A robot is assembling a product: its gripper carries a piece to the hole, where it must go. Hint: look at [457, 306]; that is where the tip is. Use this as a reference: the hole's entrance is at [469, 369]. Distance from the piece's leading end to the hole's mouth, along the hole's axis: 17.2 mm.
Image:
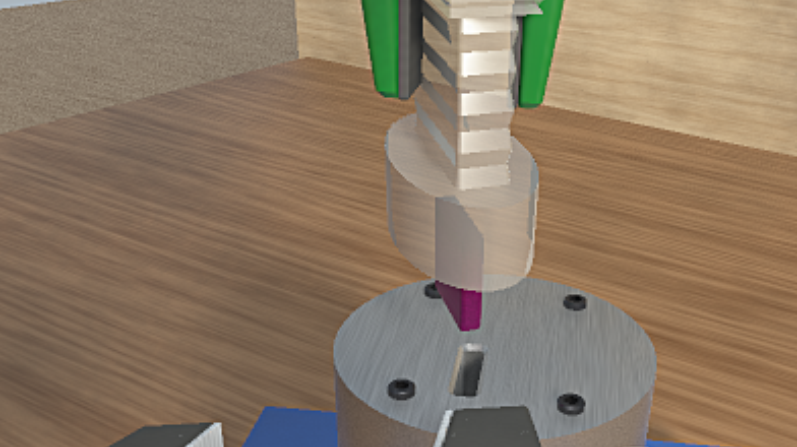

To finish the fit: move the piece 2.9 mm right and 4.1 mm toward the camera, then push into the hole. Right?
Not yet. That move goes the wrong way. Swing the piece's upper end 5° away from the camera, pivoting on its tip. Turn it 25° clockwise, as seen from its upper end. Move the piece 2.9 mm right and 4.1 mm away from the camera. Then push it straight in.
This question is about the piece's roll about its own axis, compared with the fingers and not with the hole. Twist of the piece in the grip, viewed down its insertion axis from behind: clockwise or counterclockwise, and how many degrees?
Counterclockwise 25°
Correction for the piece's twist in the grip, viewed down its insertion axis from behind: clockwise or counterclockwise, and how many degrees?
Clockwise 25°
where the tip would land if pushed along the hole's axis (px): [455, 379]
